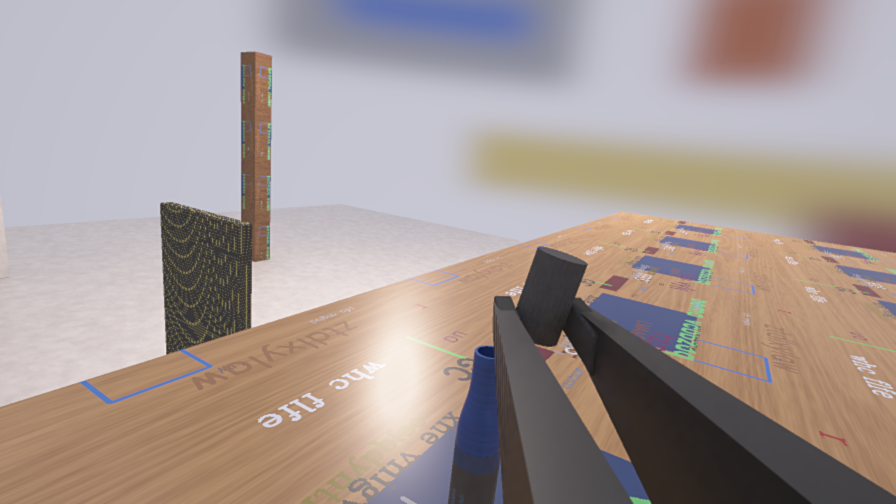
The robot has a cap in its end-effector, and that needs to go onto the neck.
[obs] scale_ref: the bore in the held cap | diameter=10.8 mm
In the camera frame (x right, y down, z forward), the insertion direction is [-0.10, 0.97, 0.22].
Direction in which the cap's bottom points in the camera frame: [-0.29, 0.93, 0.21]
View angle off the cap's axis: 72 degrees
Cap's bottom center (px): (533, 334)
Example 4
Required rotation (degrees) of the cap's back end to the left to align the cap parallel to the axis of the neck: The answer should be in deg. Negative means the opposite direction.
11
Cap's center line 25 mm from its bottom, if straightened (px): (544, 259)
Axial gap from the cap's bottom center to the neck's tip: 6.8 mm
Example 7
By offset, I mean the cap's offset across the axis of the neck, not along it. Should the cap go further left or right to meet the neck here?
left
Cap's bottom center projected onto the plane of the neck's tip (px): (530, 354)
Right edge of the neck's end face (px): (506, 354)
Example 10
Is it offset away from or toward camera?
Away
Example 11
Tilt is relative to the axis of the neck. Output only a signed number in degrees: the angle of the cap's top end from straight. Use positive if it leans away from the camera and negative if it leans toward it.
3
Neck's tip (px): (490, 351)
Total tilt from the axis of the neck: 11 degrees
